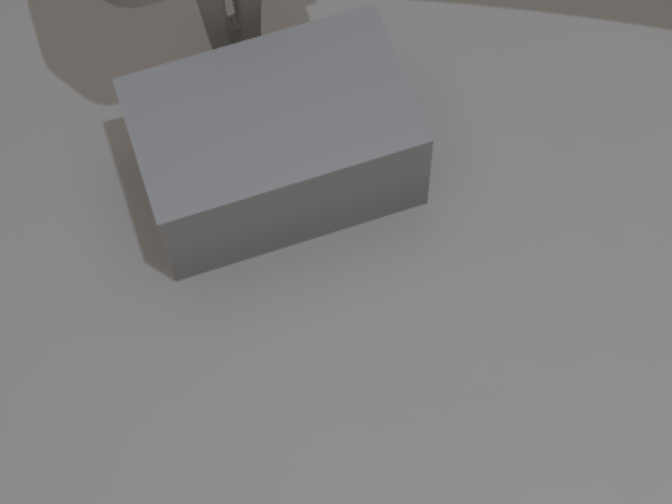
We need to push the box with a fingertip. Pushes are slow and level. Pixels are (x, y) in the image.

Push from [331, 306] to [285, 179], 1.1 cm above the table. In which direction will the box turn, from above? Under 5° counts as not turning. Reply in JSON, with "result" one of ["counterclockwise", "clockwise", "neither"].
{"result": "neither"}
